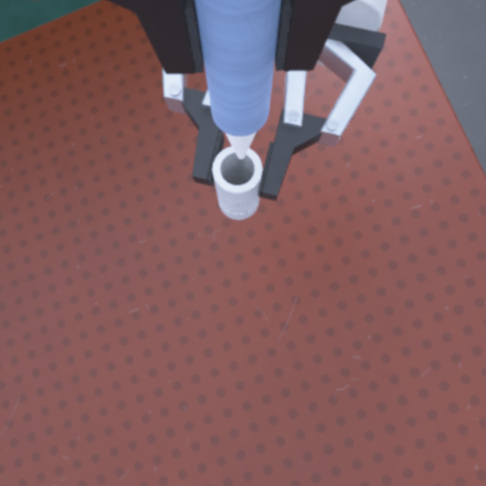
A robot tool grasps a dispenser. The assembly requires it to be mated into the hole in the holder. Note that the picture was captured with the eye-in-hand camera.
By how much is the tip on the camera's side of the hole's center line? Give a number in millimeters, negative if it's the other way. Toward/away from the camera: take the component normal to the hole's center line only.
5.8
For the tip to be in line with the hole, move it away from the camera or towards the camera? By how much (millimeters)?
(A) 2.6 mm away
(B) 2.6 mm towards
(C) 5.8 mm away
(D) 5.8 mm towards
C
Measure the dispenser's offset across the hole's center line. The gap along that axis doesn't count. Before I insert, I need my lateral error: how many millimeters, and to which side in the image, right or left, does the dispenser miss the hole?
1.4 mm, right
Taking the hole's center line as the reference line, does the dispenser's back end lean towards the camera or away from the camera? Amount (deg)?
0.0 degrees
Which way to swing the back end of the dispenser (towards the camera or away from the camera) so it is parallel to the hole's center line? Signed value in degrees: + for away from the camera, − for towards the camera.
0.0
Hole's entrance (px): (237, 168)
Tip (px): (241, 155)
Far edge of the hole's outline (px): (236, 152)
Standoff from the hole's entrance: 30.2 mm
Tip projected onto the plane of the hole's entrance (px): (241, 183)
